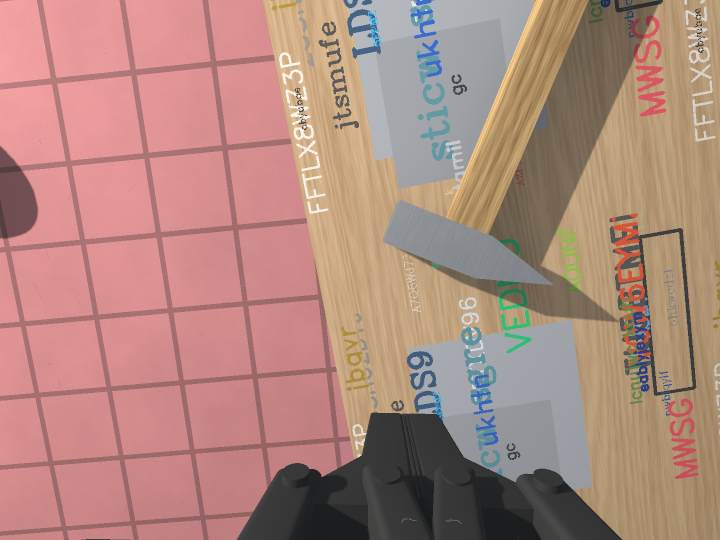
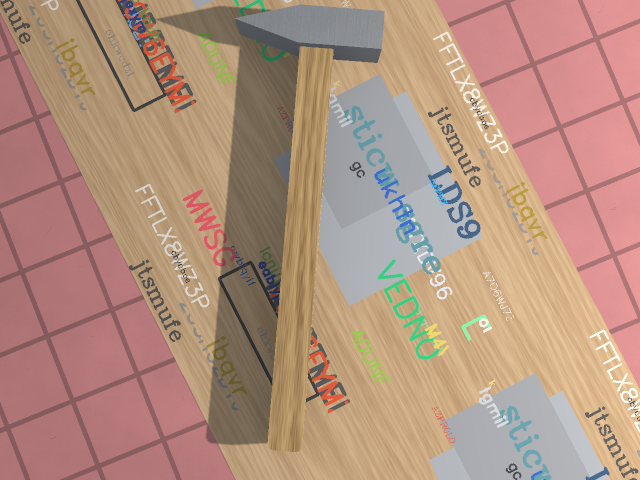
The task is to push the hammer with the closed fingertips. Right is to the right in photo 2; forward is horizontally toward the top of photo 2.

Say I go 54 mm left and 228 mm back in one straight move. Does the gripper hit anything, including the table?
No
